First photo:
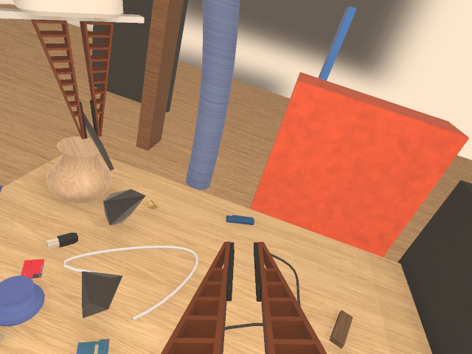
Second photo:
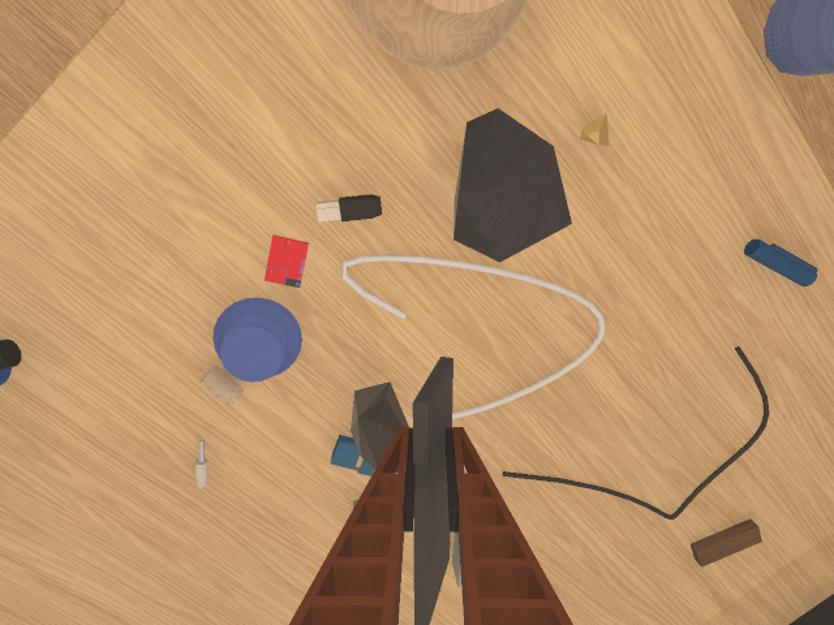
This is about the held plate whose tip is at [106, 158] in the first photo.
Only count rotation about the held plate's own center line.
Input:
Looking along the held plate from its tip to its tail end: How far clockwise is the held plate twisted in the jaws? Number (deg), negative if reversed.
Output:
-15
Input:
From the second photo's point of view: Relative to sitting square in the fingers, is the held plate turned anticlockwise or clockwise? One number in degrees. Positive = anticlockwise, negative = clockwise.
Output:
-15
